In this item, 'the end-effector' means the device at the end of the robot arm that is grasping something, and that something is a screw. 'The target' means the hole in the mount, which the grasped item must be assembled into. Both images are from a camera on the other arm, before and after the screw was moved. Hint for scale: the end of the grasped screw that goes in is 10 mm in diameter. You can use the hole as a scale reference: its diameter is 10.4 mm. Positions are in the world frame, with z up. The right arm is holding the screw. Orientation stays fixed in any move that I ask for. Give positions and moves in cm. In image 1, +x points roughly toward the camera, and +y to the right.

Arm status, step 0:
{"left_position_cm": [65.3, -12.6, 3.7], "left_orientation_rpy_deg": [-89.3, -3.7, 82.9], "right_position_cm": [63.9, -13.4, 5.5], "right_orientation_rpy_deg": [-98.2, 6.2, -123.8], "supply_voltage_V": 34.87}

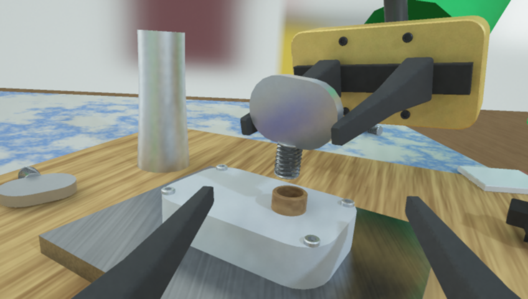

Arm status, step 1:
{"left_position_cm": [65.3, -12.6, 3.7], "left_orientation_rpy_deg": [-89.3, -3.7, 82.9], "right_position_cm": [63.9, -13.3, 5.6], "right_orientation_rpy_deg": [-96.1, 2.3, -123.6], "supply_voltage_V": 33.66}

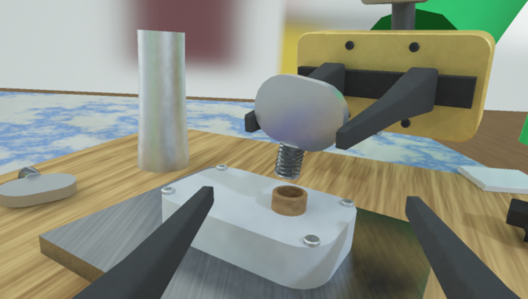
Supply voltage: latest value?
33.66 V
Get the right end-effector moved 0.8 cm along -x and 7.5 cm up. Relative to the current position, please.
[-0.8, 0.0, 7.5]
